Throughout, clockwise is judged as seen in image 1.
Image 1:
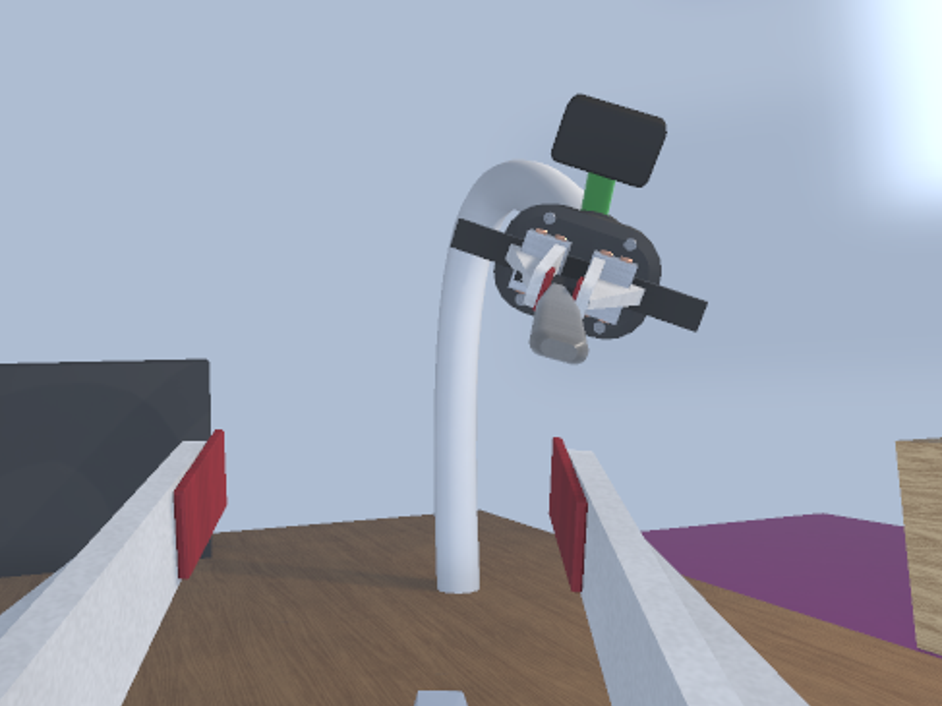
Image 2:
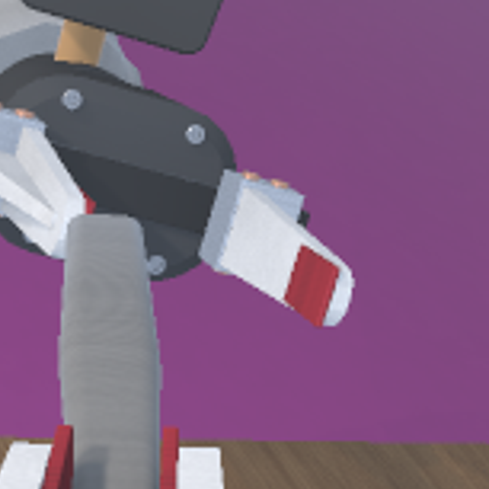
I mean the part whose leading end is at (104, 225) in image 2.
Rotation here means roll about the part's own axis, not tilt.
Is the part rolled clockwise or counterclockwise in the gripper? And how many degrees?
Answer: Counterclockwise, 4°
